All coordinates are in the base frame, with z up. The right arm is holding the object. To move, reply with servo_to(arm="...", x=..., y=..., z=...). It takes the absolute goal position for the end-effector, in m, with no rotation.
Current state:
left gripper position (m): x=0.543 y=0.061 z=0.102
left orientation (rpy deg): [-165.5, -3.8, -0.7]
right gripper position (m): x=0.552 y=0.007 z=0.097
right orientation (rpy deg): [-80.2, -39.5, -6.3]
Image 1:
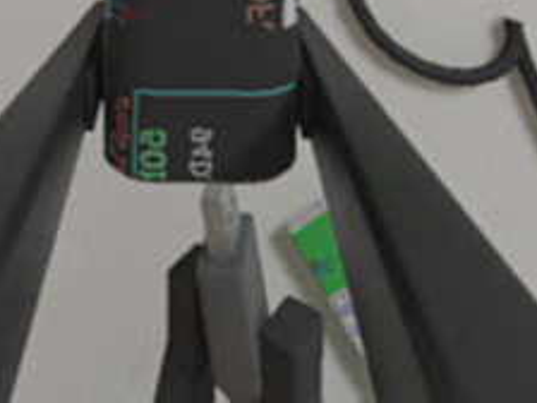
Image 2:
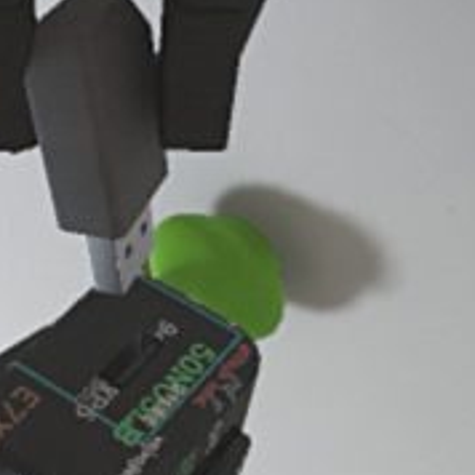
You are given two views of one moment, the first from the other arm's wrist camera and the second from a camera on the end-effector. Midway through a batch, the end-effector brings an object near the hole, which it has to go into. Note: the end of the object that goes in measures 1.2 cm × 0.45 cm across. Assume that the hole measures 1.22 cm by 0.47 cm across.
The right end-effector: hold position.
servo_to(arm="right", x=0.552, y=0.007, z=0.097)
